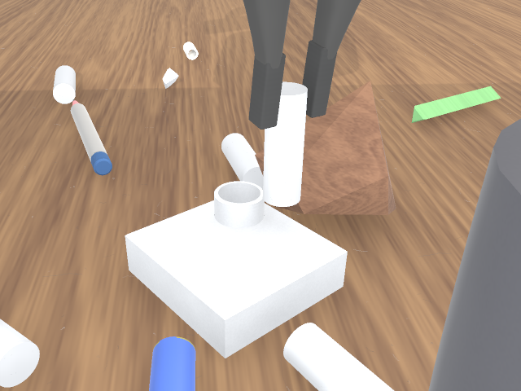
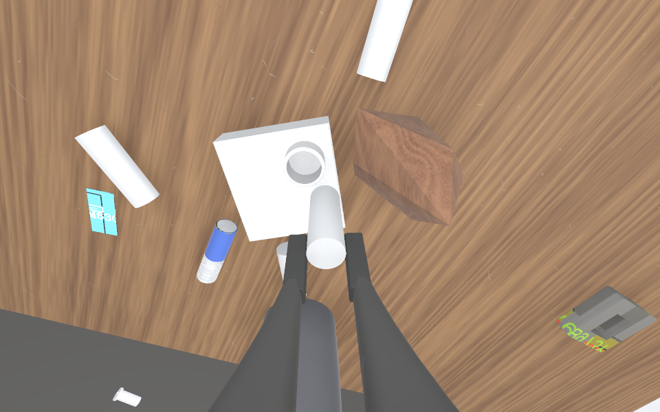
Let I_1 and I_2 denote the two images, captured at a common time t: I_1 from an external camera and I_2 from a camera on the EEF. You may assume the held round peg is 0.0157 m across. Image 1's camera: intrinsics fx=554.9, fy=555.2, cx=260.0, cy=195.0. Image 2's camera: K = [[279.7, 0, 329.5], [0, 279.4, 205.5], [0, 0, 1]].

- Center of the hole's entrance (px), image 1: (239, 192)
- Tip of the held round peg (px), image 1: (281, 197)
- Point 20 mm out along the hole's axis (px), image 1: (239, 150)
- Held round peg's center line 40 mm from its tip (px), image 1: (285, 105)
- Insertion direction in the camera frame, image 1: [-0.02, 0.87, 0.49]
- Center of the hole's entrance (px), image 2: (304, 168)
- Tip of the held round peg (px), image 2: (324, 198)
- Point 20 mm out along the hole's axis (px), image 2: (301, 184)
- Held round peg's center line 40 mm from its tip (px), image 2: (325, 243)
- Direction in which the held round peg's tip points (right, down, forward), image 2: [-0.03, -0.49, 0.87]
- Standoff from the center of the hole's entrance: 3 mm
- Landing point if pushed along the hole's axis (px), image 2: (324, 196)
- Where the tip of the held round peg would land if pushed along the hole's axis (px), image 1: (281, 202)

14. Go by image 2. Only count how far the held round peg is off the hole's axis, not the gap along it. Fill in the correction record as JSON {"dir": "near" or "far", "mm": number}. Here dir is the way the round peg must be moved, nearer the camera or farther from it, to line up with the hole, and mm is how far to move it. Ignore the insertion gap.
{"dir": "near", "mm": 16}

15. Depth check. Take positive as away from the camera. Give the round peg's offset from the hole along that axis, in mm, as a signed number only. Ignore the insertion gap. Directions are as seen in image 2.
+16

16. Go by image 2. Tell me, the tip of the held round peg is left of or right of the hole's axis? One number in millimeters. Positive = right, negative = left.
12

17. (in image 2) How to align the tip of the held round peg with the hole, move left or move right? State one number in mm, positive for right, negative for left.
-12

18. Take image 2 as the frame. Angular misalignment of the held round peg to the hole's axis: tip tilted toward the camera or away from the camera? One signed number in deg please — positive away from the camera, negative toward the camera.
0.0
